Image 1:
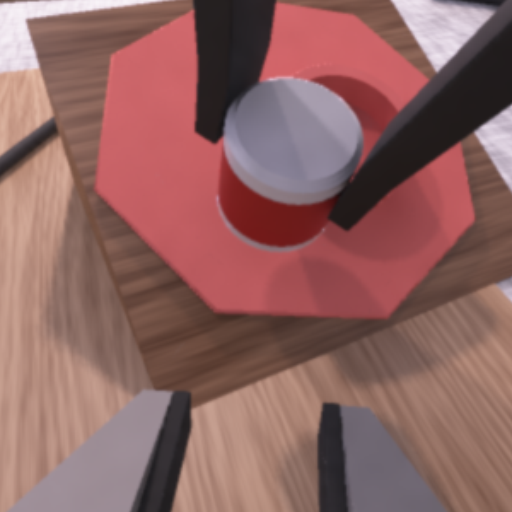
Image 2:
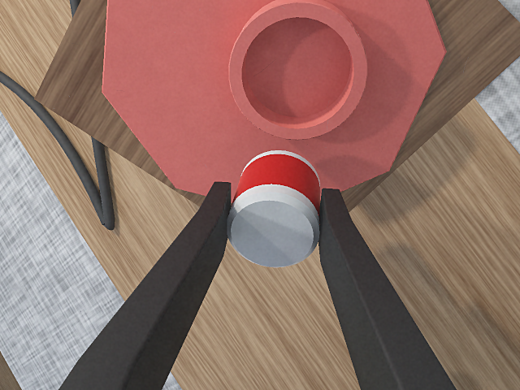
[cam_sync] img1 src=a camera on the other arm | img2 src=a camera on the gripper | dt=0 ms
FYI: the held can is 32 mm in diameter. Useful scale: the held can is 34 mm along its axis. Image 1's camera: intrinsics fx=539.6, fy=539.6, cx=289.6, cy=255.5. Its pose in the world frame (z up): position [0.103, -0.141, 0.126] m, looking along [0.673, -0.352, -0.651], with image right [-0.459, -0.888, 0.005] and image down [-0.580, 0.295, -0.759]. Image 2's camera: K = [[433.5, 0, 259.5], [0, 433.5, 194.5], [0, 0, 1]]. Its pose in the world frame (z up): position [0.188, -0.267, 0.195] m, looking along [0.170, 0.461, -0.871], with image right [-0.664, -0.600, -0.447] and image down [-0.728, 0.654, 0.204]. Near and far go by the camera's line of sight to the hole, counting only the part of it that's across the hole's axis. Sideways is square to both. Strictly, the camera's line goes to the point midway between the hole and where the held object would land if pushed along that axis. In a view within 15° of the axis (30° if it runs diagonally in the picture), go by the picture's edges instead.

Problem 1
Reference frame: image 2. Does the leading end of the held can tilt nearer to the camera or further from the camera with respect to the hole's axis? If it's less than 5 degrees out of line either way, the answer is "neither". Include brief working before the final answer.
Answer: Leading end at [280, 183]
30 mm back along its center line: [272, 227]
If it were straight, that would be at [276, 227]
The difference has a component of 0.8 px further from the camera
At about 2.36 px/mm, that's 0.8 / 2.36 = 0.3 mm
Its back end leans asin(0.3 / 30) = 1° that way, so its leading end points nearer to the camera
Answer: neither

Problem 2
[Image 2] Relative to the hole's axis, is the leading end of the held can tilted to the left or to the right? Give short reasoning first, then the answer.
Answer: Leading end at [280, 183]
30 mm back along its center line: [272, 227]
If it were straight, that would be at [276, 227]
The difference has a component of 3.5 px to the left
At about 2.9 px/mm, that's 3.5 / 2.9 = 1.2 mm
Its back end leans asin(1.2 / 30) = 2° that way, so its leading end points to the right
Answer: Right

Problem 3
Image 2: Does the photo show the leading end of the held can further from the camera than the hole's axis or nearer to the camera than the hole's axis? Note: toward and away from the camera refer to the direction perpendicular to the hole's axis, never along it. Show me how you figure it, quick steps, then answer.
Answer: Image 2: leading end at [280, 183], hole at [297, 76]
Image 1: leading end at [273, 203], hole at [347, 124]
Let g be the gap along the axis, d the offset away from image 2's camera, and s the offset to the right in image 2
s ≈ -3.5 mm
In image 2 it looks 41.8 mm out along the axis: 0.28 g + 0.96 d + 0.04 s = 41.8
In image 1 it looks -28.2 mm out along the axis: 0.67 g - 0.74 d - 0.08 s = -28.2
Solving: g = 4.3 mm, d = 42.4 mm
Answer: Further
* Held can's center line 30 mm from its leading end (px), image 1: [293, 138]
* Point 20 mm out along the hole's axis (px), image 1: [368, 81]
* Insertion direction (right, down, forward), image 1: [-0.22, 0.40, 0.89]
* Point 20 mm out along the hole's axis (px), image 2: [296, 94]
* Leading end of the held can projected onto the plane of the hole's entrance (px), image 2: [280, 178]
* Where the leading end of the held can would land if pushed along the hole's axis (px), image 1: [271, 210]
